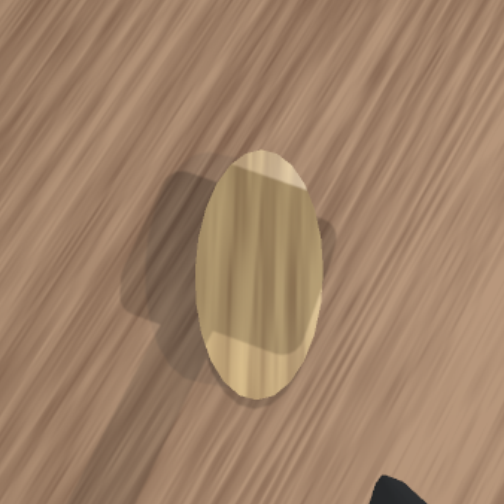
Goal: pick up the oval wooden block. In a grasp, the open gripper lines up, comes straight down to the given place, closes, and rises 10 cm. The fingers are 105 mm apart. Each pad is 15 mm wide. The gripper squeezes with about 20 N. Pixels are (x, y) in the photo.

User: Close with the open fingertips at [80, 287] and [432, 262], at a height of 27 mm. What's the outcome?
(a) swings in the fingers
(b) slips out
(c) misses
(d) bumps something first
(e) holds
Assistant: c
